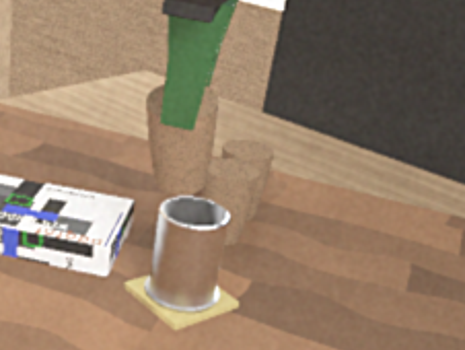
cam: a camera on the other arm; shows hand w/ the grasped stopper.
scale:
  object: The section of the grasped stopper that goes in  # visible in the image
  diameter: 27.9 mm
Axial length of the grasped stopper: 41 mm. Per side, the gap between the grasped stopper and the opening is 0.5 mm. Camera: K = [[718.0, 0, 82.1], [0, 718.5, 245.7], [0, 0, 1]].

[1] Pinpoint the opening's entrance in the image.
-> (194, 211)
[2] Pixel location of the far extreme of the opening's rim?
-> (196, 198)
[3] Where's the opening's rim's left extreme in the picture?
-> (163, 207)
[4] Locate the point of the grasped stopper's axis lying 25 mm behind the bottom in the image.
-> (181, 133)
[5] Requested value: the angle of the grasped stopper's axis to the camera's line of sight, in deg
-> 51 degrees
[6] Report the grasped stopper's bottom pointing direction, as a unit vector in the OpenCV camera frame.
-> [0.08, 0.72, 0.69]
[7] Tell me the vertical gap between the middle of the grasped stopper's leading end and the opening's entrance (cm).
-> 1.4 cm
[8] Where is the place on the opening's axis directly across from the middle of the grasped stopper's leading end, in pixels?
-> (199, 182)
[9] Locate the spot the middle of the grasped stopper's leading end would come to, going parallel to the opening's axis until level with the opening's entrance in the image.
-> (176, 207)
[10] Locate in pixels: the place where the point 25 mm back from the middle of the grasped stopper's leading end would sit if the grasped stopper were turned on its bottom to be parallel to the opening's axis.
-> (188, 126)
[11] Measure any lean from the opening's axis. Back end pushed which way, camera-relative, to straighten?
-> Away from the camera.
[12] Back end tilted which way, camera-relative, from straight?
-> Toward the camera.
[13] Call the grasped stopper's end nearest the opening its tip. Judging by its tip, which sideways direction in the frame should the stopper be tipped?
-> Left
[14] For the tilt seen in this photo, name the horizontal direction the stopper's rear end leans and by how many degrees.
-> Left, 6°
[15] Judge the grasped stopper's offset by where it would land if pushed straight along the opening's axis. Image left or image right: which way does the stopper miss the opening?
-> Image left
